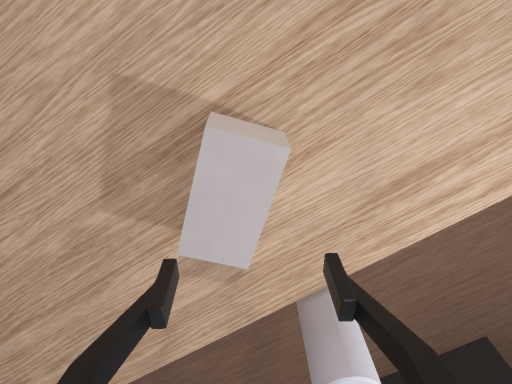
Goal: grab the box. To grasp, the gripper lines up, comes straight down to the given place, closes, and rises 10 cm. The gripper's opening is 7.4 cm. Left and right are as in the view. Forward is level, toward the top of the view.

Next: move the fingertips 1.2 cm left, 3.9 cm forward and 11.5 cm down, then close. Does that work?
No.
